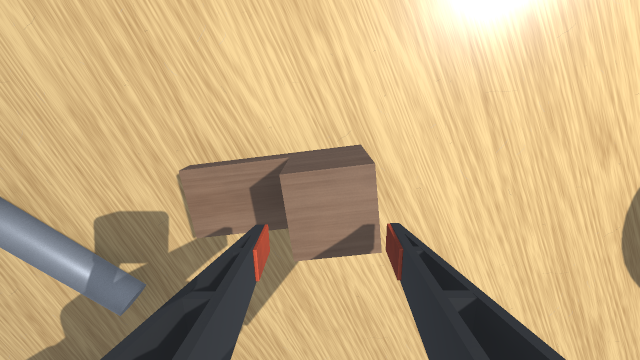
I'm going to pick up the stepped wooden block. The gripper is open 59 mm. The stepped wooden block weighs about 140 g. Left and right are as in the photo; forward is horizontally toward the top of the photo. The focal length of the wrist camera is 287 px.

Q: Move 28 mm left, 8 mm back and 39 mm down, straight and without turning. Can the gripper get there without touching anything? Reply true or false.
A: false

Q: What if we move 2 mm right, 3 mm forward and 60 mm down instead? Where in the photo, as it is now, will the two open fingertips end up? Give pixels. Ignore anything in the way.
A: (287, 194) and (371, 193)

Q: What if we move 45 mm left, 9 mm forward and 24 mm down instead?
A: (200, 203) and (301, 201)
